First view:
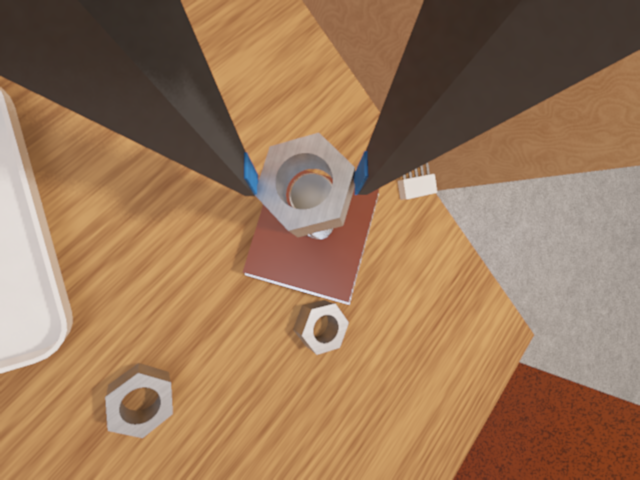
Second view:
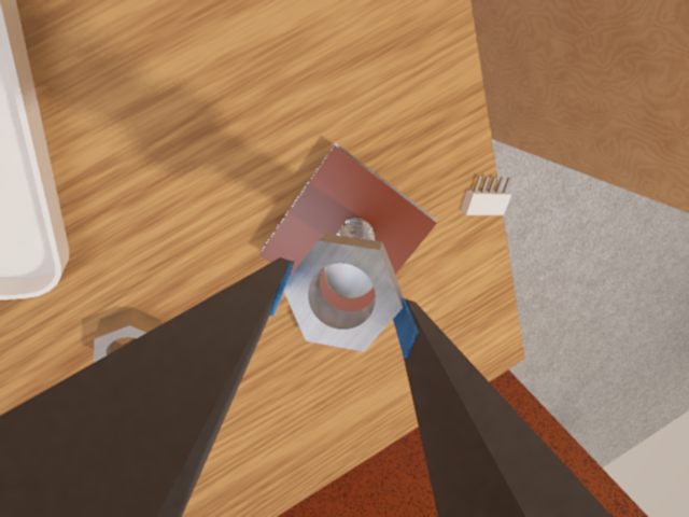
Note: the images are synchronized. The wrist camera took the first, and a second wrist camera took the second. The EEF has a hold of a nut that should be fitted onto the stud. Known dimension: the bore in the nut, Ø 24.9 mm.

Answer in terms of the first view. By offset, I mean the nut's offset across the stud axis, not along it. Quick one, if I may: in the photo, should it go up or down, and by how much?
Up, 1 mm
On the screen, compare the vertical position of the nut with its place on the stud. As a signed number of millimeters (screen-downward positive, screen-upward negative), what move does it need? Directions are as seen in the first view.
-1 mm
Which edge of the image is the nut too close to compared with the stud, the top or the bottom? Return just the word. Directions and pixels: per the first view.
bottom
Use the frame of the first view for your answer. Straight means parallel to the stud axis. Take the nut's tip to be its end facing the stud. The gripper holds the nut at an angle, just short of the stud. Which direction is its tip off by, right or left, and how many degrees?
Right, 6 degrees
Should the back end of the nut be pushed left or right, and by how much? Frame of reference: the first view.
Right, 6°
